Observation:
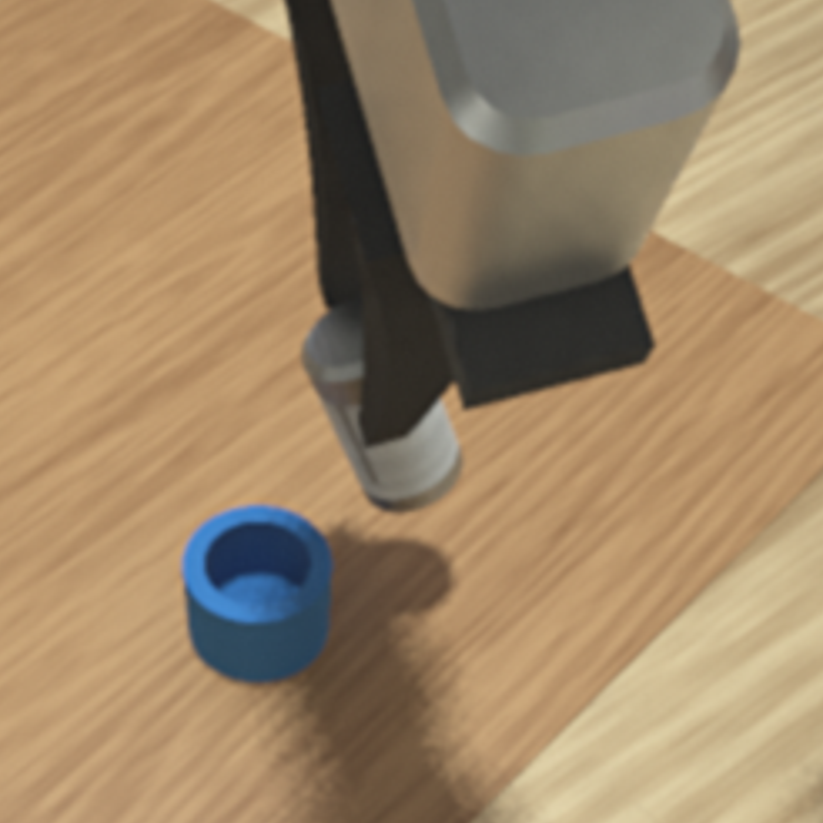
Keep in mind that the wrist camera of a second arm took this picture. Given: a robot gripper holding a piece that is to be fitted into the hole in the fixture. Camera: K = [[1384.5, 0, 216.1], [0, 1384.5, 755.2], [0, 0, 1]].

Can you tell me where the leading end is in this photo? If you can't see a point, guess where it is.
(415, 478)

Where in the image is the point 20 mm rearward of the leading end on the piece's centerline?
(388, 417)

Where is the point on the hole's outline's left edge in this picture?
(203, 560)

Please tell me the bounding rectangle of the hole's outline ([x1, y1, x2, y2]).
[203, 521, 310, 604]

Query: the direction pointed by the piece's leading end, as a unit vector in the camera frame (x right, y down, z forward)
[0.40, 0.51, 0.76]

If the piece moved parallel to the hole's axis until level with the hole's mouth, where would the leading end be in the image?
(411, 509)

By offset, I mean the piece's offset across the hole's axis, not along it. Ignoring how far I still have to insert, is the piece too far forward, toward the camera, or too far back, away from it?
It's too far back.

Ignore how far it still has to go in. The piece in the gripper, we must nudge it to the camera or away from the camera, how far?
To the camera, 17.9 mm.

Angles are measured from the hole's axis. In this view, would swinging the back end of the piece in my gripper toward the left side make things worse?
Yes

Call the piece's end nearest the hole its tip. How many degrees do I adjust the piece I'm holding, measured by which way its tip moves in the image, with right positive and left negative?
-21°

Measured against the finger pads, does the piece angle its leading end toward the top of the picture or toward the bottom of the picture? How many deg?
29° down

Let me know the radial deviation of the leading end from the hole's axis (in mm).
39.5
